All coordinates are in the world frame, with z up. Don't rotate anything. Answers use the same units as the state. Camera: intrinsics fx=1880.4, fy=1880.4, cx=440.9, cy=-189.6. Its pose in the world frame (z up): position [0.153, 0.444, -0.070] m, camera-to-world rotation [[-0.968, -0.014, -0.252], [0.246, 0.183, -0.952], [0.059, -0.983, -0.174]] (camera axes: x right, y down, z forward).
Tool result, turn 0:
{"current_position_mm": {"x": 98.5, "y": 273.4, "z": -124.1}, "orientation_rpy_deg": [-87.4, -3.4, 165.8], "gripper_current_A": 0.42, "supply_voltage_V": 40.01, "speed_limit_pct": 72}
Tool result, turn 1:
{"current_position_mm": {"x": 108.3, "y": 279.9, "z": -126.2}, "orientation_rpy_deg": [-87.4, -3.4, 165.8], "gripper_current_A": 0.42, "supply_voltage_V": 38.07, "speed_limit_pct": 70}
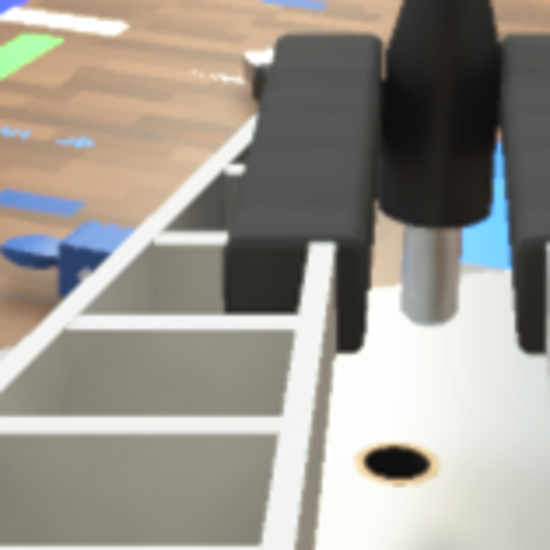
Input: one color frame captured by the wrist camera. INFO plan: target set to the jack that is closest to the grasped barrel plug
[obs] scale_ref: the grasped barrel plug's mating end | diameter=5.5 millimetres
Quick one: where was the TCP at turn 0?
{"x": 98.5, "y": 273.4, "z": -124.1}
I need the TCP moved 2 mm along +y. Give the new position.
{"x": 108.3, "y": 281.9, "z": -126.2}
